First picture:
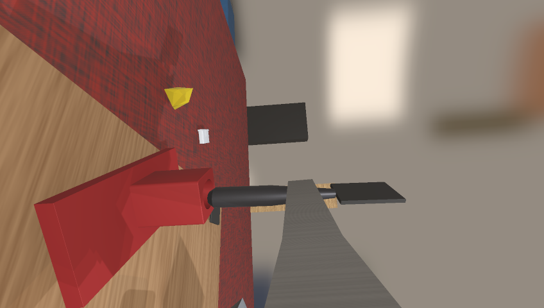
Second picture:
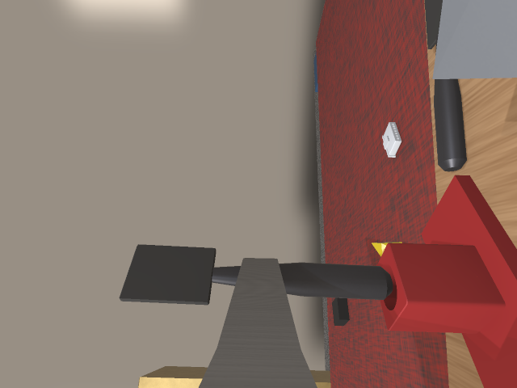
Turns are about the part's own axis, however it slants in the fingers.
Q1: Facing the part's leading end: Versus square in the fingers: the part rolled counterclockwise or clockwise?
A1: Counterclockwise
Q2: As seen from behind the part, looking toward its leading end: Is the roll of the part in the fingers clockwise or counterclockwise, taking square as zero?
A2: Clockwise
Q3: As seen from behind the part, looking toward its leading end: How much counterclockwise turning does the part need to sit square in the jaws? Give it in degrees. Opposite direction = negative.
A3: 16
